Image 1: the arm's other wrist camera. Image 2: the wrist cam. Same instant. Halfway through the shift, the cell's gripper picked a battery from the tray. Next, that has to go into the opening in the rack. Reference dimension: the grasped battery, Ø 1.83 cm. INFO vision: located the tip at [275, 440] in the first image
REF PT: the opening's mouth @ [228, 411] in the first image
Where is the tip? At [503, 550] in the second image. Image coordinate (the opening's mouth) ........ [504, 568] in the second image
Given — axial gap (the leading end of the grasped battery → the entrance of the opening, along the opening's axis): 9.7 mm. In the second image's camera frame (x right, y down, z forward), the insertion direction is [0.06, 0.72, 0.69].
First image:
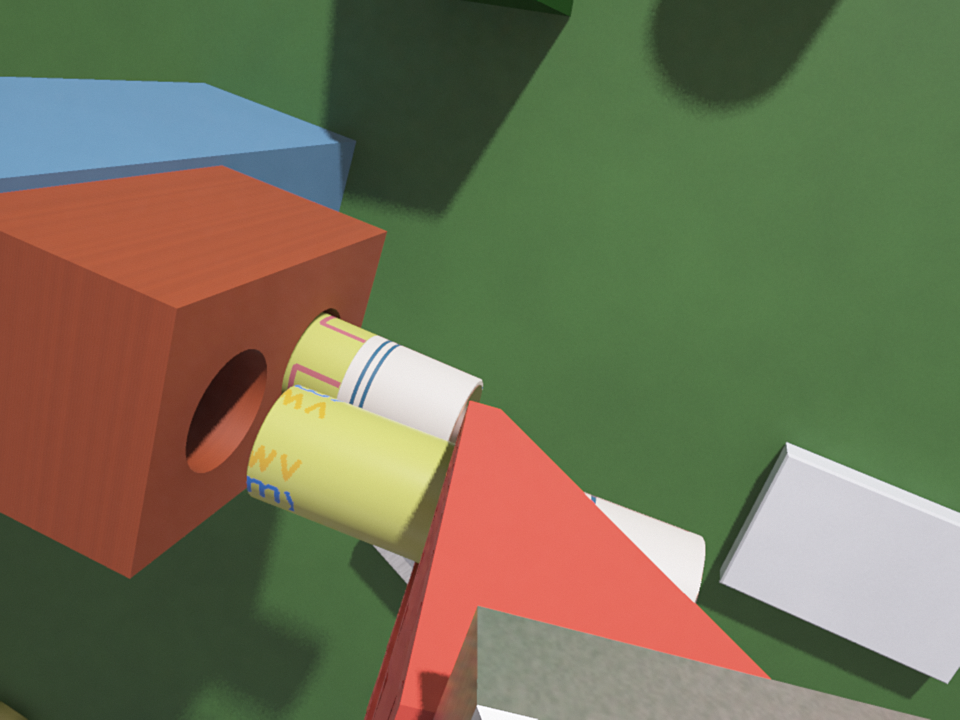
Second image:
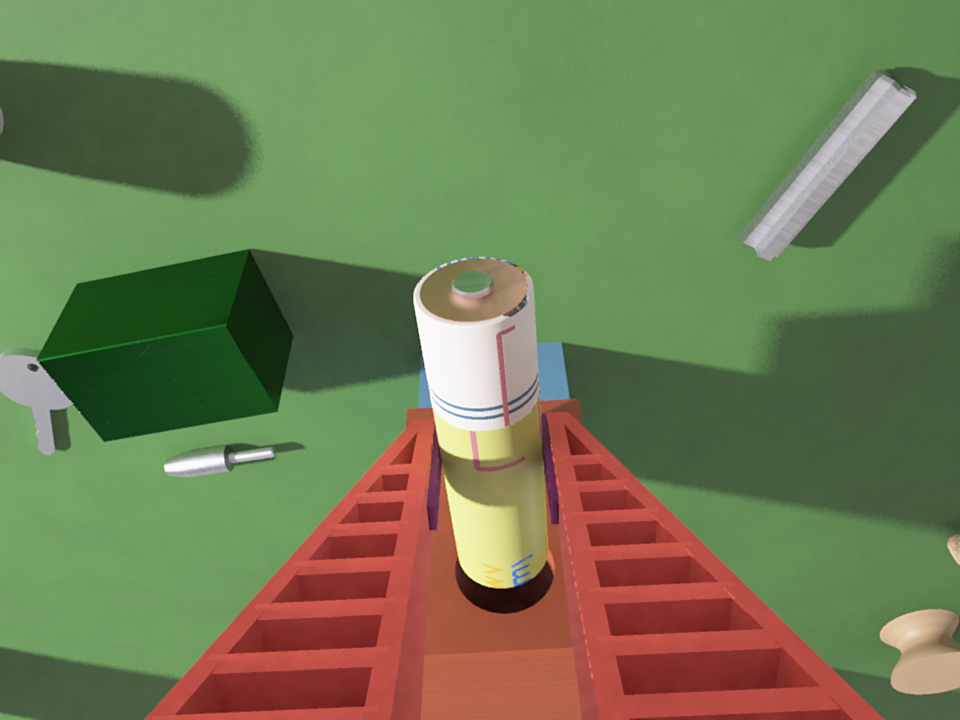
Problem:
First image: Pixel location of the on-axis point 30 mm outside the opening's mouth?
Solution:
[398, 488]

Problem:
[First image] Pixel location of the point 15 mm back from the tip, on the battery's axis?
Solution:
[364, 474]

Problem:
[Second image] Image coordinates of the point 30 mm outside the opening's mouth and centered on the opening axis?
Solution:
[498, 481]

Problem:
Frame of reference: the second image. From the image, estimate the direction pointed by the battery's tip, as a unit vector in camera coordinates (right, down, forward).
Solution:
[0.09, 0.76, 0.64]

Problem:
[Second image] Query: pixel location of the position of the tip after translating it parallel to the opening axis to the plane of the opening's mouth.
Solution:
[505, 576]

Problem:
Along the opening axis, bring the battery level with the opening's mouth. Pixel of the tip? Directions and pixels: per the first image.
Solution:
[221, 415]

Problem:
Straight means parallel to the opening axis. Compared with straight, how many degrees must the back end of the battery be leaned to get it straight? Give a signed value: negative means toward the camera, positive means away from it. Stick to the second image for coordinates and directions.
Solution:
-3.8°

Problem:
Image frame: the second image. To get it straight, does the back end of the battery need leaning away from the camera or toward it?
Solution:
Toward the camera

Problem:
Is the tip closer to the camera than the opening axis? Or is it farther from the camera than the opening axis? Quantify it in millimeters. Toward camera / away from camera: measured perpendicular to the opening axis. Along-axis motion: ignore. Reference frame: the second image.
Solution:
1.9 mm closer

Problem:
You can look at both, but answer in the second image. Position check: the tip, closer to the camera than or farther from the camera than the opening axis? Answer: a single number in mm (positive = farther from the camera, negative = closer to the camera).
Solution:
-1.9

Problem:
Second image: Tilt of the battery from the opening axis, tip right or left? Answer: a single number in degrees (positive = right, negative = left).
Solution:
1.6

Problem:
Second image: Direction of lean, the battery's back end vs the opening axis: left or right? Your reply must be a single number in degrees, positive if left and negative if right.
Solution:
1.6

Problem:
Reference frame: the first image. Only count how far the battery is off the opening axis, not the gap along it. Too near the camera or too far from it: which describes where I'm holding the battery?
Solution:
Too near the camera.

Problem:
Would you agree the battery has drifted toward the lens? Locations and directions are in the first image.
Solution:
Yes
